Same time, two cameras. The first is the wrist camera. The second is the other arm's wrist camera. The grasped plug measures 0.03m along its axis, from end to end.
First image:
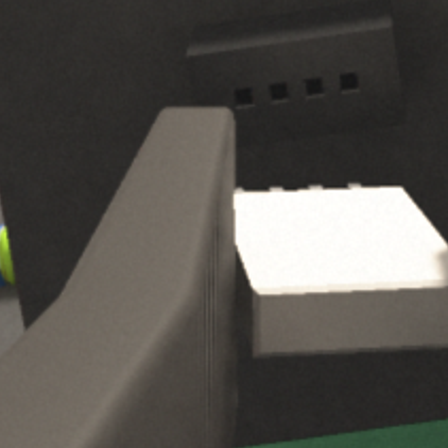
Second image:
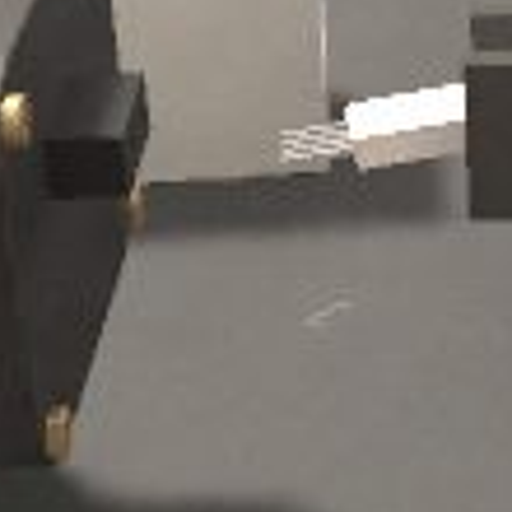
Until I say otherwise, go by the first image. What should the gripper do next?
Swing the grasped plug's rear end 7° left and 8° away from the camera, pivoting on its tip. Roll it 8° counterclockwise, as seen from its rear end. Shift the grasped plug 2.2 mm toward the camera. Then push it straight in.
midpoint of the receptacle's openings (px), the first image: (296,90)
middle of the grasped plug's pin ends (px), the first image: (295,192)
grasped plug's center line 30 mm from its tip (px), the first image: (364,317)
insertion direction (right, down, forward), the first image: [0.00, -0.21, 0.98]
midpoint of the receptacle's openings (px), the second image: (136,134)
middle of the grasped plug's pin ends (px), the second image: (281,150)
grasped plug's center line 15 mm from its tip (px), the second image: (419,124)
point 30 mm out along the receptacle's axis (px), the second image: (414,129)
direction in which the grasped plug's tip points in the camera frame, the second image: [-0.98, 0.18, 0.01]
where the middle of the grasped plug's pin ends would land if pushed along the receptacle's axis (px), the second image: (138,152)
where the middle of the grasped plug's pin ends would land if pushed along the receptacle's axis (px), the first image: (300,120)
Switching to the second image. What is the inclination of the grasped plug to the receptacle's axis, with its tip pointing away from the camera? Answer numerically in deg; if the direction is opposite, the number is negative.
-5
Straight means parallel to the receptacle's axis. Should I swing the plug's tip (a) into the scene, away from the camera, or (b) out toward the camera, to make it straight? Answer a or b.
a
